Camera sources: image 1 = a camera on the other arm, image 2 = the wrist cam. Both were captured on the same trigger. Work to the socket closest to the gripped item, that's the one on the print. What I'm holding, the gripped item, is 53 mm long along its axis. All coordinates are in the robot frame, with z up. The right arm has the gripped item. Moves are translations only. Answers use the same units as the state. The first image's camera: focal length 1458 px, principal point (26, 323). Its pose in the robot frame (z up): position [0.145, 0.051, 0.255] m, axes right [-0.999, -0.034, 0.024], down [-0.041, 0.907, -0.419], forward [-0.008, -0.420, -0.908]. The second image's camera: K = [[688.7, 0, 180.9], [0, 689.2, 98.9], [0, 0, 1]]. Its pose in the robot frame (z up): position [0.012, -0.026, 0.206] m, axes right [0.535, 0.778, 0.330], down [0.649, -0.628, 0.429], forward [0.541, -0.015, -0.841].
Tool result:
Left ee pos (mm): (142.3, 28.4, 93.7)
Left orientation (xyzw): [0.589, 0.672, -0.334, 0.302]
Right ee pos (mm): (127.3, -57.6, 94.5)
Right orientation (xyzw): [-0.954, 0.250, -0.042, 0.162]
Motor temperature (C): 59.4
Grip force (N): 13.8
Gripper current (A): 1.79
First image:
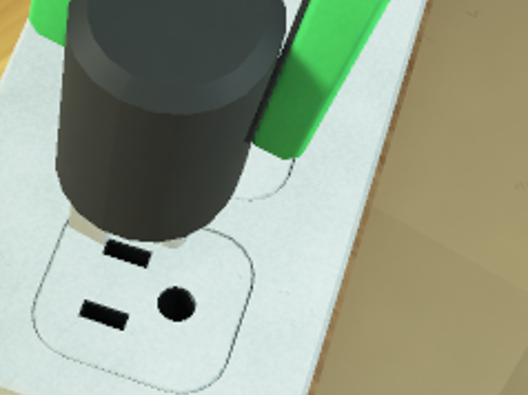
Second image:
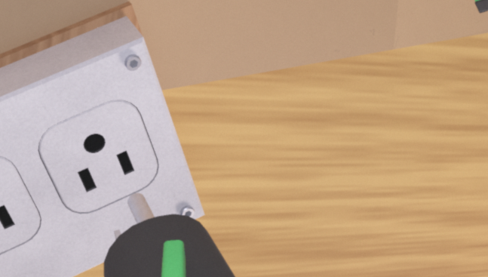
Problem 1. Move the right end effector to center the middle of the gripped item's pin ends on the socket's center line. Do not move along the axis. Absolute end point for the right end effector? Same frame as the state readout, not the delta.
(123.6, -59.0, 94.5)
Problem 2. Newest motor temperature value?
59.4 C
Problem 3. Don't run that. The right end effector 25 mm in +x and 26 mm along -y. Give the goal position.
(152.3, -83.6, 94.5)
